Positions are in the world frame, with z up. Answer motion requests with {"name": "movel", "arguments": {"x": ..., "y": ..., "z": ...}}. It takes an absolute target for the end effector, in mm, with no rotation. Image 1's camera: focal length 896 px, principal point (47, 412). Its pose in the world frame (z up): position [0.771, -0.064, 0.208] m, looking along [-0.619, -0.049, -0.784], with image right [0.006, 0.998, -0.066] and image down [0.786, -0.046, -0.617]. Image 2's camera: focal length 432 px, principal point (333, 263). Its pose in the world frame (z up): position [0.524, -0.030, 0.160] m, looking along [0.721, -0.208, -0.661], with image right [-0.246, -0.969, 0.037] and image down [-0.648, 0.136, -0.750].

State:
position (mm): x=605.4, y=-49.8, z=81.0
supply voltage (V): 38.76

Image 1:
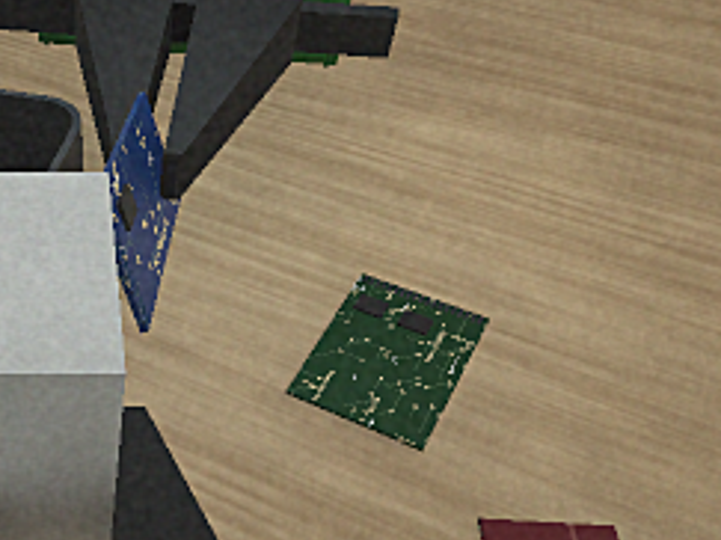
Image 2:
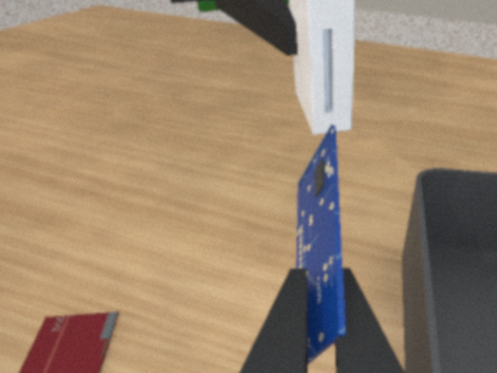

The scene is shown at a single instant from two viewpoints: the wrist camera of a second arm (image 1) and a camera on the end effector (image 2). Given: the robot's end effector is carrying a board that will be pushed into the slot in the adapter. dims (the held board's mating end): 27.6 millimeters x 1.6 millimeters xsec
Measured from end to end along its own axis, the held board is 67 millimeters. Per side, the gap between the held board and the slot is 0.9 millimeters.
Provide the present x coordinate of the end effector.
605.4 mm
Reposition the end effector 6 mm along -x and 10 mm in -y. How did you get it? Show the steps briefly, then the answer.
Now at x=605.4, y=-49.8, z=81.0
Move by x=-6.0, y=-10.0, z=0.0
x: 605.4 - 6.0 = 599.4
y: -49.8 - 10.0 = -59.8
z: 81.0 + 0.0 = 81.0
Answer: {"name": "movel", "arguments": {"x": 599.4, "y": -59.8, "z": 81.0}}
